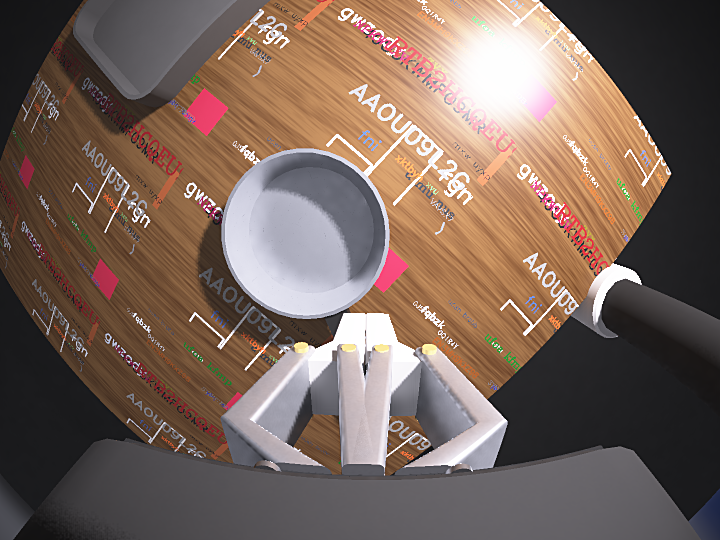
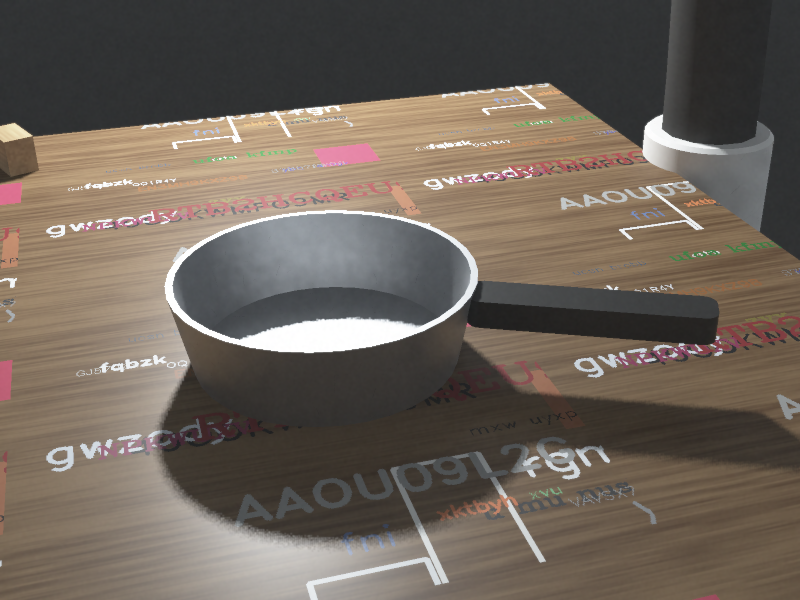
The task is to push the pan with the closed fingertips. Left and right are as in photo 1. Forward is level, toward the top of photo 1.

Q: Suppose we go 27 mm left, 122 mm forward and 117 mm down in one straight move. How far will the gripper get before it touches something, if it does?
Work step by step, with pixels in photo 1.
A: Path of the gripper's tip: (365, 337) to (330, 113)
Height above the table: 195 mm to 78 mm
Nothing is in the way.
Answer: All the way
